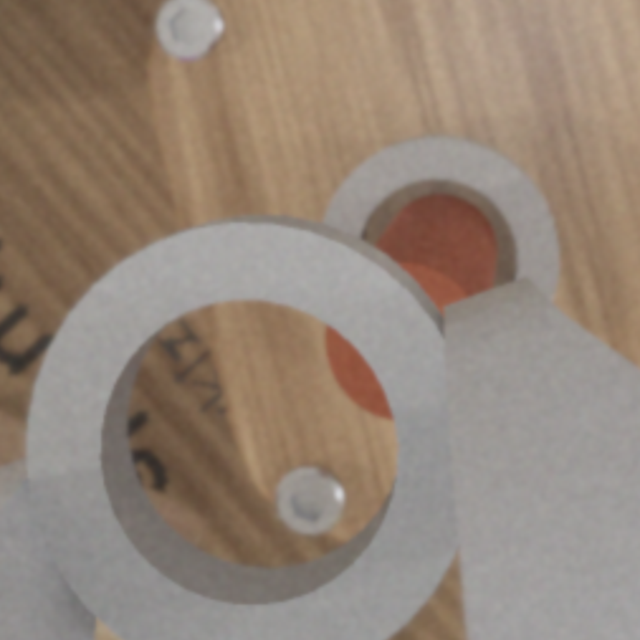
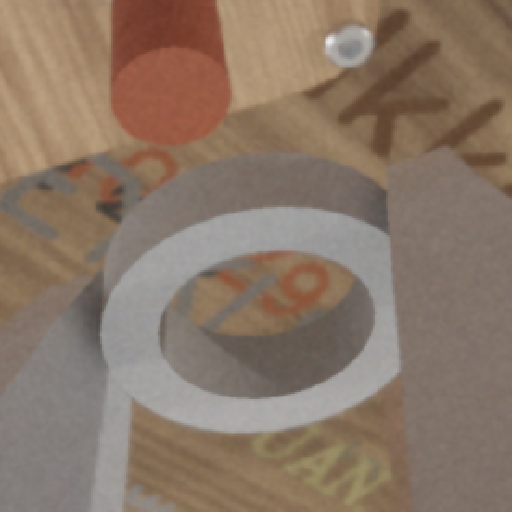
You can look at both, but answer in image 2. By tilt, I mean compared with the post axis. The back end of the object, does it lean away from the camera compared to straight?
Yes
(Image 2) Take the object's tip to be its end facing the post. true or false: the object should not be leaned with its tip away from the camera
false
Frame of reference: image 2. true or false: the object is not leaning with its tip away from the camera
true
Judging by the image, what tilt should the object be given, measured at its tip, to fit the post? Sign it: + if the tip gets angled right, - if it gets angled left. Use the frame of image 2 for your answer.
-2°
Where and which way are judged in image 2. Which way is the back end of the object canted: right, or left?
It's canted left.
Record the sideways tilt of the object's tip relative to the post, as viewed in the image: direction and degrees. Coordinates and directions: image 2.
Right, 2°
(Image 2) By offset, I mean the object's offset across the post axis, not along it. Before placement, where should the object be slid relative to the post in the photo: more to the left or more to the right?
It should be slid more to the left.
